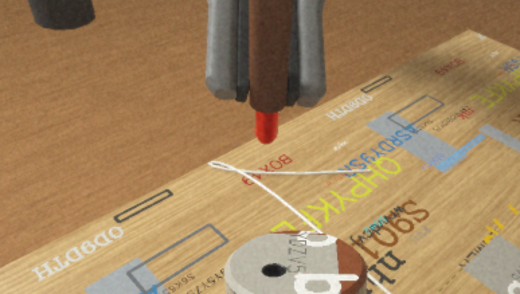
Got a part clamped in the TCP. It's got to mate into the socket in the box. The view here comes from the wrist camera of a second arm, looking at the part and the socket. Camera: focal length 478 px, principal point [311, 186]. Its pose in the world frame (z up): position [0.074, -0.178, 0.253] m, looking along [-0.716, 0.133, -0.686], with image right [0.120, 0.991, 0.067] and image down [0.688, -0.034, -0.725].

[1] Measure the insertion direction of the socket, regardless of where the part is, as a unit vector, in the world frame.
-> [0.35, 0.00, -0.94]
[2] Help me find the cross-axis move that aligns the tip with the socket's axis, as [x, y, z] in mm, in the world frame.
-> [5.7, 0.8, 2.1]
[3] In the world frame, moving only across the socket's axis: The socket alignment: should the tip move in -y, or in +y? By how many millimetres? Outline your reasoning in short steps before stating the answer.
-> Move right ≈ 1.1 mm, along [0.05, 1.00, 0.02]
Move away from the camera ≈ -6.1 mm, along [-0.93, 0.05, -0.35]
y: 1.1 × 1.0 + -6.1 × 0.05 = 0.8 mm
=> +y, 0.8 mm
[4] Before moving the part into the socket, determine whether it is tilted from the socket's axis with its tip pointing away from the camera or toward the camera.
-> Away
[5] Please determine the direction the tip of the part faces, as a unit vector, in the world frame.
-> [-0.06, -0.02, -1.00]
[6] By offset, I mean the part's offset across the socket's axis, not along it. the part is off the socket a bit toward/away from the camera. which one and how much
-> away, 6.1 mm
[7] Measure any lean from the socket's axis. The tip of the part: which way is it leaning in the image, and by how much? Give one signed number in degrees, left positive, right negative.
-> 3°
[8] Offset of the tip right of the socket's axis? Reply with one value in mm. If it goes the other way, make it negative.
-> -1.1
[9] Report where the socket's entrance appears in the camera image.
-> [274, 270]
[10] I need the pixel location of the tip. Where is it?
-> [266, 139]
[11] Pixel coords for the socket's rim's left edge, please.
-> [262, 270]
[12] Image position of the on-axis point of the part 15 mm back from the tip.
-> [268, 69]
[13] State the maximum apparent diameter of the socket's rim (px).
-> 23 px
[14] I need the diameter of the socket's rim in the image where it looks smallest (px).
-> 13 px
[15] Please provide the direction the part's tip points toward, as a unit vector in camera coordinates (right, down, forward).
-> [-0.10, 0.68, 0.73]
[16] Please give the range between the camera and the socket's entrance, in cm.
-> 9.4 cm
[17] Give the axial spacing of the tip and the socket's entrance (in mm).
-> 24.4 mm
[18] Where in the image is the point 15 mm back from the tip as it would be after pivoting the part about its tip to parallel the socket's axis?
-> [264, 56]
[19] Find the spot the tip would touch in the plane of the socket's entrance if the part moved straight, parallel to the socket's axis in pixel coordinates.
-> [268, 254]
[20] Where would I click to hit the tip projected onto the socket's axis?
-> [272, 150]
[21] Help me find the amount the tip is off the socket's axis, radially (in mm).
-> 6.2 mm
